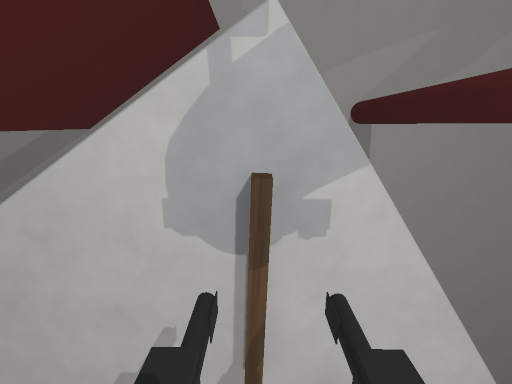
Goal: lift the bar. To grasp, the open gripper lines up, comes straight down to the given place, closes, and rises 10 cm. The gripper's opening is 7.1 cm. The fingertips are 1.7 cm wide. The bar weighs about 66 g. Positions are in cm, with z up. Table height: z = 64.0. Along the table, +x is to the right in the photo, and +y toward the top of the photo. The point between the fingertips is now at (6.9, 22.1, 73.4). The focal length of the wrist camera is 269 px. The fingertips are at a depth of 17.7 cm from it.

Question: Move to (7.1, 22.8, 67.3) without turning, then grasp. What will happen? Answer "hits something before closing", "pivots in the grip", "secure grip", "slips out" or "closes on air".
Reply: closes on air

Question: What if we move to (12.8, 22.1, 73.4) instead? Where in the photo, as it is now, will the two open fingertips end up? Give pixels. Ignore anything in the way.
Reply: (306, 302) and (415, 303)

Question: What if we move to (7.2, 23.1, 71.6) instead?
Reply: (224, 273) and (324, 273)

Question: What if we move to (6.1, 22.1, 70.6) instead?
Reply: (212, 278) and (305, 279)

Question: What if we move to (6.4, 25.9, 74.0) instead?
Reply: (205, 253) and (323, 254)

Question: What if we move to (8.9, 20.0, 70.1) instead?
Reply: (248, 298) and (338, 299)

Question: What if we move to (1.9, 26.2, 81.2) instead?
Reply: (31, 344) and (240, 346)

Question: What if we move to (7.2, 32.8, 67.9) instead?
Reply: (227, 132) and (320, 132)

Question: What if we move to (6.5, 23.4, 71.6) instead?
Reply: (214, 269) and (314, 270)
